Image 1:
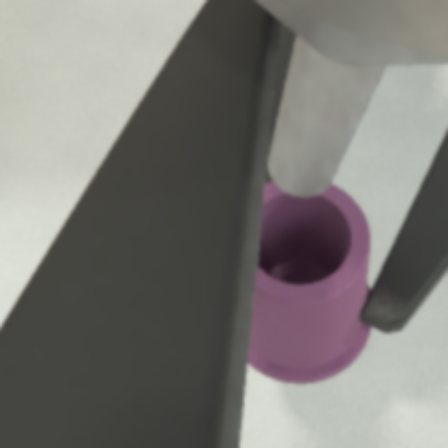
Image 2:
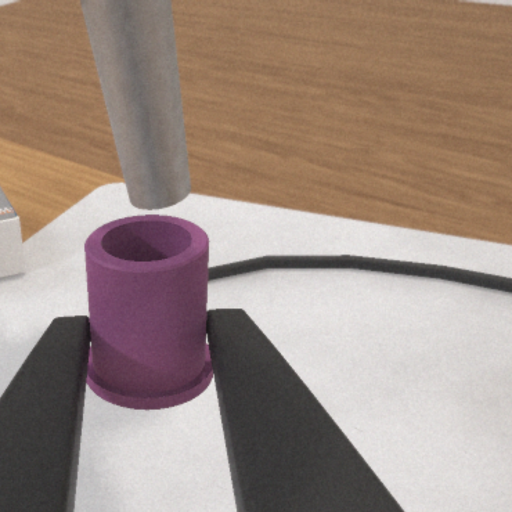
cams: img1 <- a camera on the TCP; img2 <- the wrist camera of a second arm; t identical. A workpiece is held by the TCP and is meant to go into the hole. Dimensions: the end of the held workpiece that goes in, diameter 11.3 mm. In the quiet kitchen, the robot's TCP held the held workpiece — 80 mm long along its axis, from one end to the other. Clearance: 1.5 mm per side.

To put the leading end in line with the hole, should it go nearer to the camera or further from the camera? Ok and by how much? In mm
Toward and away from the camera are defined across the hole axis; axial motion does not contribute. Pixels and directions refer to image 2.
5 mm further
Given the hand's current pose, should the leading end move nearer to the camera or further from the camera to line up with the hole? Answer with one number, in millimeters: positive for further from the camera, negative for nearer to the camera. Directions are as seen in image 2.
5
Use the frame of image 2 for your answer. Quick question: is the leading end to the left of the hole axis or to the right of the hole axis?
Right
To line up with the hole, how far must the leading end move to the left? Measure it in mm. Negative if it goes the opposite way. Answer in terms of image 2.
2
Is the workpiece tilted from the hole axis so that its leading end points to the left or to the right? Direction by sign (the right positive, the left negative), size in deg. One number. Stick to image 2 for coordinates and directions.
9
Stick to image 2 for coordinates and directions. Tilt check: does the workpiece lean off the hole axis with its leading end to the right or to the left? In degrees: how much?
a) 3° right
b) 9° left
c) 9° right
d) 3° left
c
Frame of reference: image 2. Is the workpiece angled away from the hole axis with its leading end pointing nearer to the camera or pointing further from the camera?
Further
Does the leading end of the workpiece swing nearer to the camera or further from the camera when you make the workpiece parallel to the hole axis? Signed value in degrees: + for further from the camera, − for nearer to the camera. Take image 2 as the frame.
-5
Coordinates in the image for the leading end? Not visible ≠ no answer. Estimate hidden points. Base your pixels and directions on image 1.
(301, 167)
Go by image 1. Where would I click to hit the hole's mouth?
(299, 237)
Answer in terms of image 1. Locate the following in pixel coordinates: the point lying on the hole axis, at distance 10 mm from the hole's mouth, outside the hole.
(299, 201)
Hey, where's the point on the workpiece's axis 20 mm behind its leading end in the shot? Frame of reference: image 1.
(330, 82)
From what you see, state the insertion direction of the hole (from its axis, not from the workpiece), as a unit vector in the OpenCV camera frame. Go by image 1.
[0.04, 0.55, 0.83]
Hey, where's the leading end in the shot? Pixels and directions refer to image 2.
(159, 193)
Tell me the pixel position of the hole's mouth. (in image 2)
(146, 240)
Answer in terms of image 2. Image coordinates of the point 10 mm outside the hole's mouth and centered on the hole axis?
(145, 179)
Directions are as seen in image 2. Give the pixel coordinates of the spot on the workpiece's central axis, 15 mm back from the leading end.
(142, 94)
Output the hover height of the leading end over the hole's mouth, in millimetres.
10
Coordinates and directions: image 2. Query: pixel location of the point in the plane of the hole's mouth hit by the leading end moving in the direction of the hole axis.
(160, 253)
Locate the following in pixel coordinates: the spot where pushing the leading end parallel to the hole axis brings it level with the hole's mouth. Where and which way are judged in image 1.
(301, 202)
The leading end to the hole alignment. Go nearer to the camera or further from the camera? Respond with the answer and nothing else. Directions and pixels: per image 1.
Nearer
